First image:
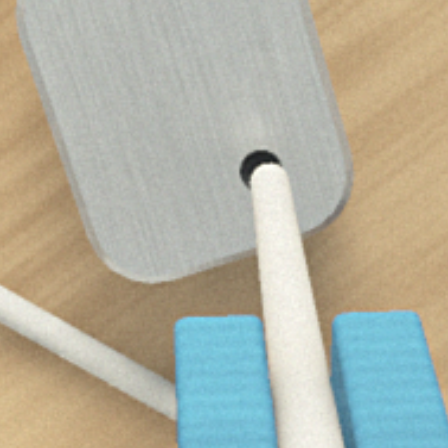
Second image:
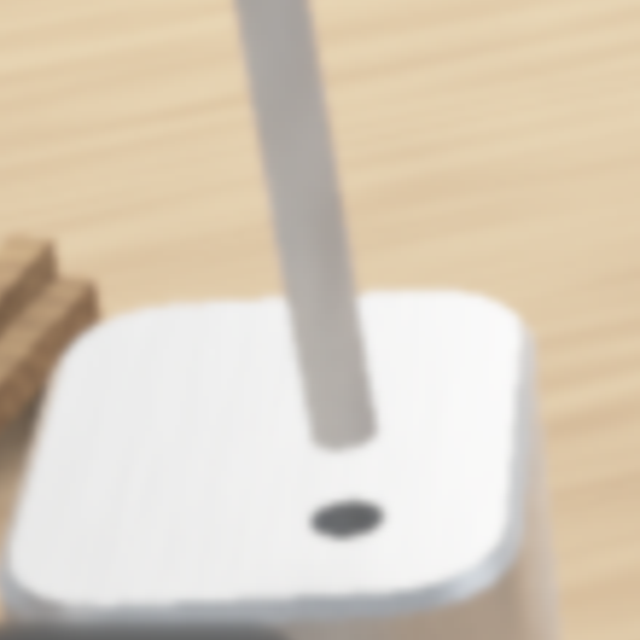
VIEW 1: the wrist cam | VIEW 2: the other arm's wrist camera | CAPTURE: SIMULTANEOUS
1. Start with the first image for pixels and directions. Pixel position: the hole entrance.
(261, 171)
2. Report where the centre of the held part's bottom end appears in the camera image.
(269, 182)
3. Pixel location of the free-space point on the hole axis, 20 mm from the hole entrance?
(269, 198)
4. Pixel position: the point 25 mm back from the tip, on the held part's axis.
(275, 220)
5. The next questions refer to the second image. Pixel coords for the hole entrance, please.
(347, 519)
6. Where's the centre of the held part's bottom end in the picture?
(344, 434)
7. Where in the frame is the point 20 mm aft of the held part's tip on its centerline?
(308, 220)
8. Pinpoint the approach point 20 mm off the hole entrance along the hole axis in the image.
(321, 311)
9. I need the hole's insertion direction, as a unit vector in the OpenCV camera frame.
[0.07, 0.80, 0.59]
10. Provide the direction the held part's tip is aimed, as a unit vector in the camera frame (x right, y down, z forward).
[0.11, 0.81, 0.58]
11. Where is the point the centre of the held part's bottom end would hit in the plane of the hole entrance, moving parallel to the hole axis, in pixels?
(355, 520)
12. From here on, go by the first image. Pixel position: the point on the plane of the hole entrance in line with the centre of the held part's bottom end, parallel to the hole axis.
(266, 171)
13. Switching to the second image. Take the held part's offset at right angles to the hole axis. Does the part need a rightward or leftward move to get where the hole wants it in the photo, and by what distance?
Leftward, 0.7 mm
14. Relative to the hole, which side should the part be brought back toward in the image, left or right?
Left
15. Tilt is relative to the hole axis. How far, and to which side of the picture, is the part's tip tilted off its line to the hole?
2° to the right
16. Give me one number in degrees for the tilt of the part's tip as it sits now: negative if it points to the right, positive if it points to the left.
-2°
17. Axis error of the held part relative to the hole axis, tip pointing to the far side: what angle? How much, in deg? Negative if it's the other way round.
-1
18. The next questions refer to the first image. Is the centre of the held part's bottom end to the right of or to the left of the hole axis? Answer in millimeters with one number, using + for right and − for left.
0.8
